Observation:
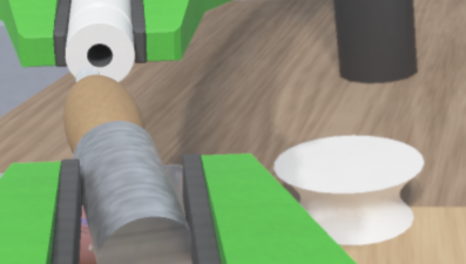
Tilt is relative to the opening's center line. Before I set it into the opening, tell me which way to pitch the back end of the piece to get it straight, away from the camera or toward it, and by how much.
Toward the camera by 2°

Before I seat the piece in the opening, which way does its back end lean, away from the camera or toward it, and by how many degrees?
Away from the camera, by 2 degrees.

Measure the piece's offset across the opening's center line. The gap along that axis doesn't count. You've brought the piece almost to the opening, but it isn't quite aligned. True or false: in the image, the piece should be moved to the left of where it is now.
False

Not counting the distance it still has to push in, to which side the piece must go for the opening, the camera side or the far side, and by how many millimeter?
To the far side, 0.8 mm.

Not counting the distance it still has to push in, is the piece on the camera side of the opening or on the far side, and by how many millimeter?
On the camera side, 0.8 mm.

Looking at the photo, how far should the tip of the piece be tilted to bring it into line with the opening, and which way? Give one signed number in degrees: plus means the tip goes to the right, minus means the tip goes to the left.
10°

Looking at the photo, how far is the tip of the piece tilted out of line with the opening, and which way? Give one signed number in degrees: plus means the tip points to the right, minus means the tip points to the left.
-10°
